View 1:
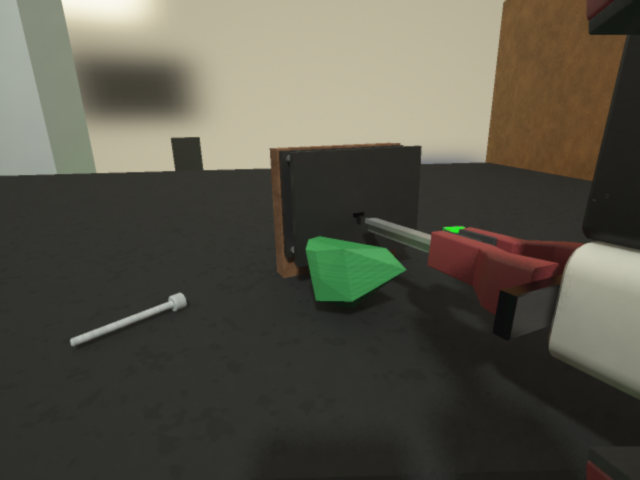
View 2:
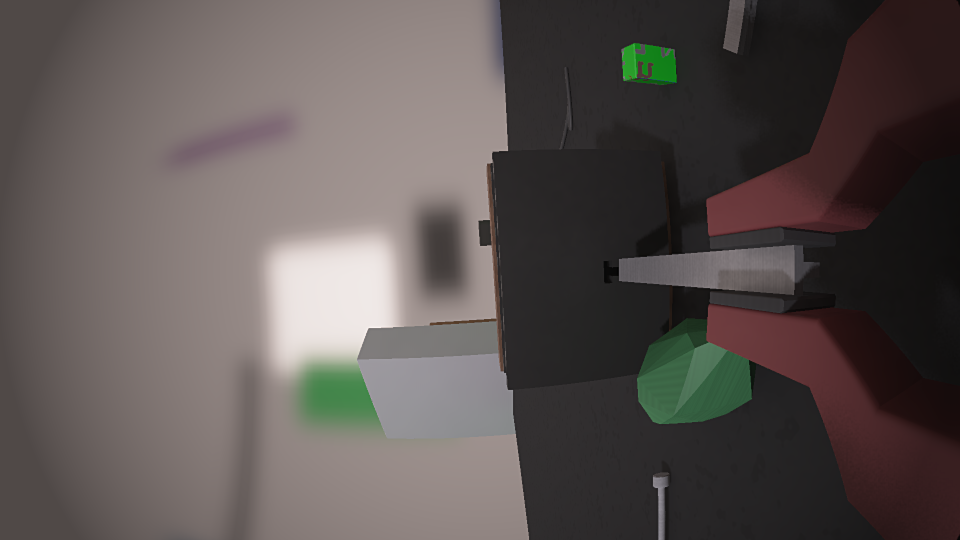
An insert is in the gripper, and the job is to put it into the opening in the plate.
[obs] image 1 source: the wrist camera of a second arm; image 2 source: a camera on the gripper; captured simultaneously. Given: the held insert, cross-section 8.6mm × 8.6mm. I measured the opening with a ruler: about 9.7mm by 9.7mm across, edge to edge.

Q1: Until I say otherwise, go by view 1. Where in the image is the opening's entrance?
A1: (358, 219)
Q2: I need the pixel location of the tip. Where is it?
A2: (369, 224)
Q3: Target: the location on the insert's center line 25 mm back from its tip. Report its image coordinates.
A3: (393, 232)
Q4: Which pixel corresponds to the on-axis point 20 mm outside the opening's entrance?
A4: (374, 225)
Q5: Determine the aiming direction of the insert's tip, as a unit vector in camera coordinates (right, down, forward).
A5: [-0.47, -0.25, 0.85]
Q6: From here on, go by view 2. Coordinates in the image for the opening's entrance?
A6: (614, 271)
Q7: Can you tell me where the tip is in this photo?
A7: (628, 269)
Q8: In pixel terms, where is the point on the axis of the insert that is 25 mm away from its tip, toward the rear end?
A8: (658, 269)
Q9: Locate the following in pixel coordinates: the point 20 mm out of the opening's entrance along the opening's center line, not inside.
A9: (633, 275)
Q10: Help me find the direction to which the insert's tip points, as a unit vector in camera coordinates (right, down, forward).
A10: [0.00, 0.00, 1.00]
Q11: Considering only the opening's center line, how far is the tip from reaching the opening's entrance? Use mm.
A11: 12.3 mm
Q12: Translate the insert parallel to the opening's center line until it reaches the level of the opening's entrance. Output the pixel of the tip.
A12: (617, 267)
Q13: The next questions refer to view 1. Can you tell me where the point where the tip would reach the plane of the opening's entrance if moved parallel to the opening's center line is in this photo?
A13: (360, 220)
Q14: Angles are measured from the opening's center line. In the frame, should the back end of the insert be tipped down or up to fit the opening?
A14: down
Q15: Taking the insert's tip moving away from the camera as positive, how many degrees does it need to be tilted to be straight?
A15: 4°
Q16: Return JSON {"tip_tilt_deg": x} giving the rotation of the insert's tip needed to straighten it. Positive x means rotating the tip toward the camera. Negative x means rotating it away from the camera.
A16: {"tip_tilt_deg": -4}
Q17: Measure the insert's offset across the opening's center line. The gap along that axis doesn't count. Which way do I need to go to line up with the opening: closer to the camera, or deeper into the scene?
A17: Closer to the camera.
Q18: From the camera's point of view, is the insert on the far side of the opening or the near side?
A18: The far side
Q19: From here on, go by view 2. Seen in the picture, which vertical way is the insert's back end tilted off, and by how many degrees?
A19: Up, 4°
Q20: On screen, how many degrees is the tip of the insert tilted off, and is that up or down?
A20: 4°, down
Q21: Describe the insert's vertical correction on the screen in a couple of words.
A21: Move it down
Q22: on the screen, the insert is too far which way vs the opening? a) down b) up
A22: b
